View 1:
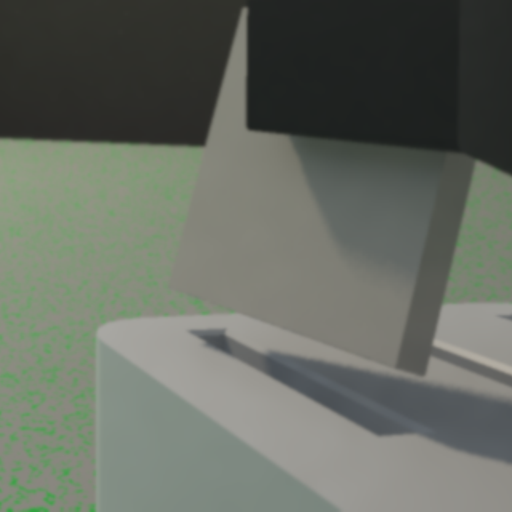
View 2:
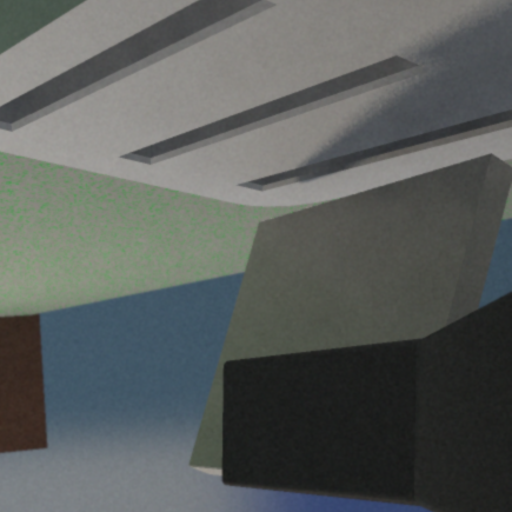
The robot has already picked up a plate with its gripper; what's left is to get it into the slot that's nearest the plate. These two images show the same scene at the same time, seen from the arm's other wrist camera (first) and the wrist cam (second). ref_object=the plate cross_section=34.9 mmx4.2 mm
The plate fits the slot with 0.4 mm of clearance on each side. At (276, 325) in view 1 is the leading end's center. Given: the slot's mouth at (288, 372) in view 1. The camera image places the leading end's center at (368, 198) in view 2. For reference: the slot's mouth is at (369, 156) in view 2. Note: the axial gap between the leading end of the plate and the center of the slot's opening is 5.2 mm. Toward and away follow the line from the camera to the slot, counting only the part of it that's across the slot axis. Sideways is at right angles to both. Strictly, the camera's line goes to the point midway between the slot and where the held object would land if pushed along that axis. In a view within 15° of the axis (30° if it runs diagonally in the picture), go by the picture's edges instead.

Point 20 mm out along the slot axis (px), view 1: (288, 198)
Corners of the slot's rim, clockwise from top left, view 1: (191, 331), (224, 329), (425, 430), (379, 433)
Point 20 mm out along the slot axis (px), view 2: (362, 307)
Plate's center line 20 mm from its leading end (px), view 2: (329, 337)
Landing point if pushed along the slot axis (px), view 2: (370, 158)
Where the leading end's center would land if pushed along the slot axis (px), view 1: (276, 371)
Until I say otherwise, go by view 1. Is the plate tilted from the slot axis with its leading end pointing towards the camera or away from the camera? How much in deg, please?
Towards, 12°
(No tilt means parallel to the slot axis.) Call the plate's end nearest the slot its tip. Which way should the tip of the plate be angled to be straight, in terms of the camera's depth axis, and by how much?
Away from the camera, 12°
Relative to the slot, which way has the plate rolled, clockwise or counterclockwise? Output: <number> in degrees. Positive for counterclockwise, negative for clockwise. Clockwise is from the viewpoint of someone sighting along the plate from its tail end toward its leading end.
10
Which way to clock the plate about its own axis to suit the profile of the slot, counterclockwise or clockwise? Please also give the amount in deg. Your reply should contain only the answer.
Clockwise, 10°
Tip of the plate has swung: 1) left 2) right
1
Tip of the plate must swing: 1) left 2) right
2
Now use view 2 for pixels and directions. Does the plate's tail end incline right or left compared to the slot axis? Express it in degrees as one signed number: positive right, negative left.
-11
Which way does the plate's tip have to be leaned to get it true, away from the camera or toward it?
Toward
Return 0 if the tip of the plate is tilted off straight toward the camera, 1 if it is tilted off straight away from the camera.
1
